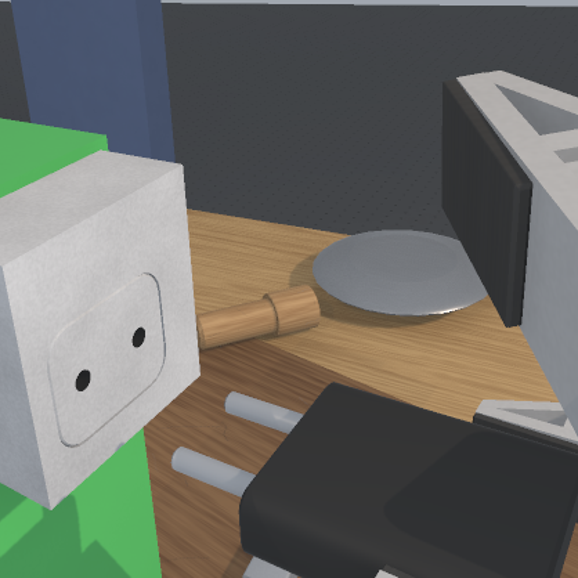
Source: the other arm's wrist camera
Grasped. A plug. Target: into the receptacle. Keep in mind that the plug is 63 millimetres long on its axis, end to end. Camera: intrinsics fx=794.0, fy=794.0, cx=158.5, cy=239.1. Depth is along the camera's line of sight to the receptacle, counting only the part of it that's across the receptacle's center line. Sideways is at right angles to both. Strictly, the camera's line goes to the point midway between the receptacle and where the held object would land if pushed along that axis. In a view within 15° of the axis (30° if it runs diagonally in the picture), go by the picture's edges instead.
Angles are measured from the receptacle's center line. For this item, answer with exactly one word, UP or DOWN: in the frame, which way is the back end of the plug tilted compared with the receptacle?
UP
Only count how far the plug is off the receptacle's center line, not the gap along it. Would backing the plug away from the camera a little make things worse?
No
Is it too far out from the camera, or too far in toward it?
Too far in toward the camera, 4.1 mm.
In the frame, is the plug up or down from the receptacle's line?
It's down from the line in the frame.
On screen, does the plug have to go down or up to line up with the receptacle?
Up
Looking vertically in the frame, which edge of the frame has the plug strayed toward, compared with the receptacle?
The bottom edge
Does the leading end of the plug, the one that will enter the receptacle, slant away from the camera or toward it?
toward
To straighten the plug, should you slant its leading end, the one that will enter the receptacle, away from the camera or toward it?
away
